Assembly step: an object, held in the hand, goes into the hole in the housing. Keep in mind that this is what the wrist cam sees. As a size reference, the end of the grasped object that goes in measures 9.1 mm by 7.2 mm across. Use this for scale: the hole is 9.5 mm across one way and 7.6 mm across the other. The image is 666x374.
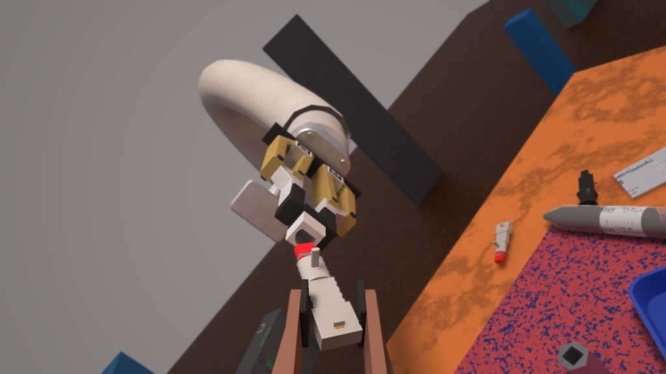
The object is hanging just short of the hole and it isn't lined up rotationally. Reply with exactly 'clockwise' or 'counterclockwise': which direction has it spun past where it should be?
counterclockwise
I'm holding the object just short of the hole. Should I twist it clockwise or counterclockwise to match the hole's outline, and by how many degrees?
Clockwise, 38.6 degrees.
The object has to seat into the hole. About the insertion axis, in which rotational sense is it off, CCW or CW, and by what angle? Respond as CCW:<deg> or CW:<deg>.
CCW:38.6
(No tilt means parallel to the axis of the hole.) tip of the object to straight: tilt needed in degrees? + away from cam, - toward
+11.5°
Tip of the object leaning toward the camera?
Yes
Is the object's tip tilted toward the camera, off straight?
Yes.
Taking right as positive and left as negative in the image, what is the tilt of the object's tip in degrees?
-18.4°
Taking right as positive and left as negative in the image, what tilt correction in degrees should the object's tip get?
18.4°
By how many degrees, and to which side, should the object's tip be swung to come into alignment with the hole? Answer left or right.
18.4 degrees, right
